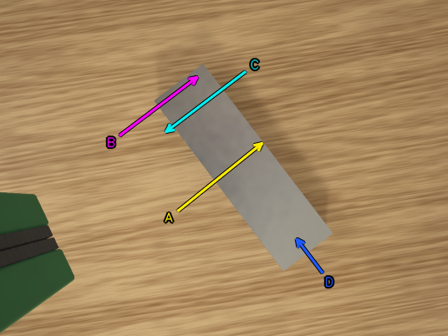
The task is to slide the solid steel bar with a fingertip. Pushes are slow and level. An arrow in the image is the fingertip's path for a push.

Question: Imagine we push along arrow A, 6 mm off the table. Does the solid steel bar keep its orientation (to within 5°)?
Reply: No.
